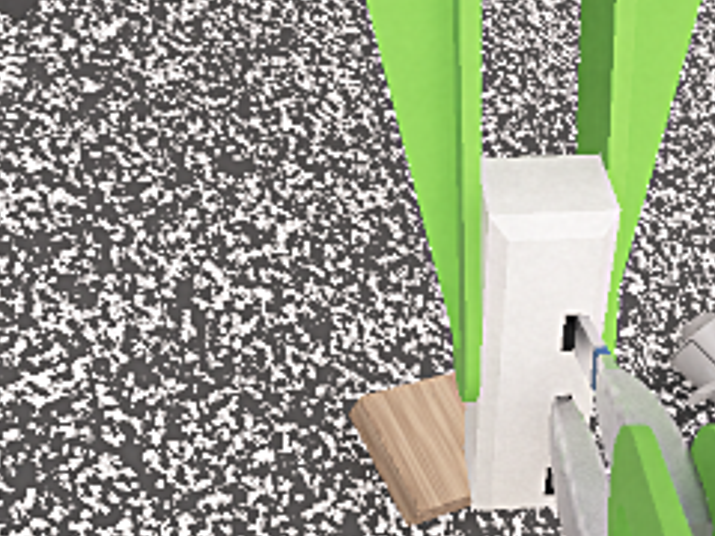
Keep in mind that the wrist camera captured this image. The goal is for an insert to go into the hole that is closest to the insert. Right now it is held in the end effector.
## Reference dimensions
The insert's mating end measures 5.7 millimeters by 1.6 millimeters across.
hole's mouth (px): (571, 332)
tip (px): (580, 334)
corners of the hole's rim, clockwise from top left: (564, 314), (582, 313), (577, 350), (560, 351)
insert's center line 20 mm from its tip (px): (619, 405)
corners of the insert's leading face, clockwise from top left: (576, 315), (588, 314), (585, 352), (573, 353)
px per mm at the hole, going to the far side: 5.5
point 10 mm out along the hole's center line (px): (585, 381)
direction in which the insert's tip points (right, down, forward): [-0.11, -0.48, 0.87]
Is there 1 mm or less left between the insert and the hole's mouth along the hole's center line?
yes
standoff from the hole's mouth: 1 mm
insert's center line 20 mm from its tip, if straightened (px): (610, 438)
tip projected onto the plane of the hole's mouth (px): (579, 330)
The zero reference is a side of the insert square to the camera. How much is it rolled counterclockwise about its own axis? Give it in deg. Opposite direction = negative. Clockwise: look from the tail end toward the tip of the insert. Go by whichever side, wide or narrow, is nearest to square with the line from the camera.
-29
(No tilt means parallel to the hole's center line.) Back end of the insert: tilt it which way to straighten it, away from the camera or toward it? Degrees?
Away from the camera, 13°
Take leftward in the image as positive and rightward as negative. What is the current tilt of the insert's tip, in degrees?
6°
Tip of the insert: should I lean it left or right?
Right.
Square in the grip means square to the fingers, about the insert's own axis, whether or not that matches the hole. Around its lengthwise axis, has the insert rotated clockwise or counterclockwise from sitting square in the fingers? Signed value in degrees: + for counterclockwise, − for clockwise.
0
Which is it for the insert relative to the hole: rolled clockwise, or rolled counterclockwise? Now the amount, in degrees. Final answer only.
clockwise, 1°
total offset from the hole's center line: 1 mm
